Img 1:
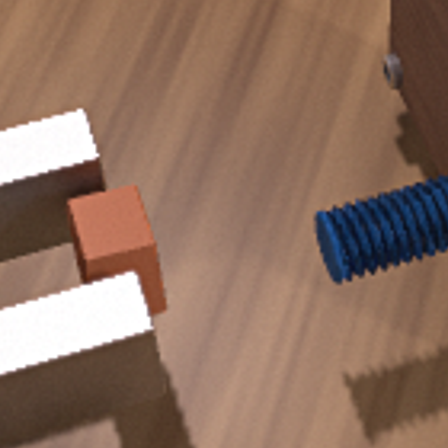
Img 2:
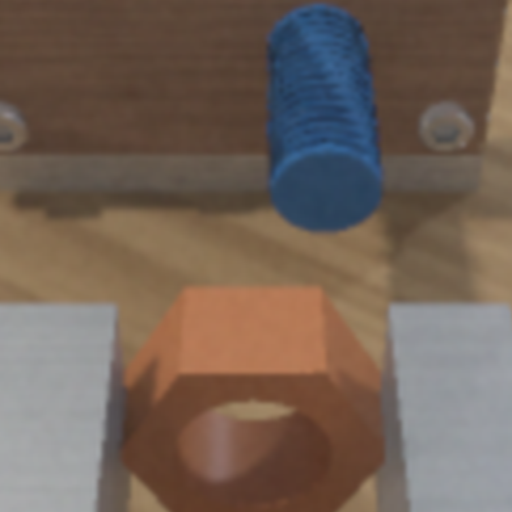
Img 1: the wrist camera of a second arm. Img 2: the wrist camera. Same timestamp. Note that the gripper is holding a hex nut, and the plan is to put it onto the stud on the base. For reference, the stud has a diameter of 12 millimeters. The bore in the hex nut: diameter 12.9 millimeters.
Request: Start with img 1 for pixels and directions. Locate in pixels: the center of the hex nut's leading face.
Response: (148, 250)
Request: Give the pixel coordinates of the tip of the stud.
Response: (326, 248)
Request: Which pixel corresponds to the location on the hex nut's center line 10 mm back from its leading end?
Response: (83, 266)
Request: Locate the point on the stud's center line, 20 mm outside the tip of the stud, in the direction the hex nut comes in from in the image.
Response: (199, 285)
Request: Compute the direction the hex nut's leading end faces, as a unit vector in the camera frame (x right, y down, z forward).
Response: [0.95, -0.23, 0.22]
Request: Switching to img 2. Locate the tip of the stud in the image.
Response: (326, 193)
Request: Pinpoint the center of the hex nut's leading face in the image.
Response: (253, 369)
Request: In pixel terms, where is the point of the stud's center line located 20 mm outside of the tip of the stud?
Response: (335, 335)
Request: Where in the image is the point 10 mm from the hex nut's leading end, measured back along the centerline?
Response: (253, 455)
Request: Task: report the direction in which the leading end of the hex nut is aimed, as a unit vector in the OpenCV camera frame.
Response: [0.00, -0.66, 0.76]
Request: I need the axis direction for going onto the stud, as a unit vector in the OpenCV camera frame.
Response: [0.00, -0.70, 0.71]
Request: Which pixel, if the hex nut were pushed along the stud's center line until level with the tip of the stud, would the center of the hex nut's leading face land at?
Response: (253, 180)
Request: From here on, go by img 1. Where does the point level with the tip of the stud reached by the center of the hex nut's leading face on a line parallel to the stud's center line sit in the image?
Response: (309, 203)
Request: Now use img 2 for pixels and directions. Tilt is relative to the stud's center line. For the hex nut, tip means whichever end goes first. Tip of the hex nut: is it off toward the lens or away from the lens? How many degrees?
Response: Away from the lens, 3.8°
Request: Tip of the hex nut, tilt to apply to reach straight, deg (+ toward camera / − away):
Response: 3.8°
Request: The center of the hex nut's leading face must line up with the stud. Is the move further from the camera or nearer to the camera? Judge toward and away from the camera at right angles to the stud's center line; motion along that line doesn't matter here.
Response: further
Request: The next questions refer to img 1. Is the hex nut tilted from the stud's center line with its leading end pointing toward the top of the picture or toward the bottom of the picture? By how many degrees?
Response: down, 2.0°
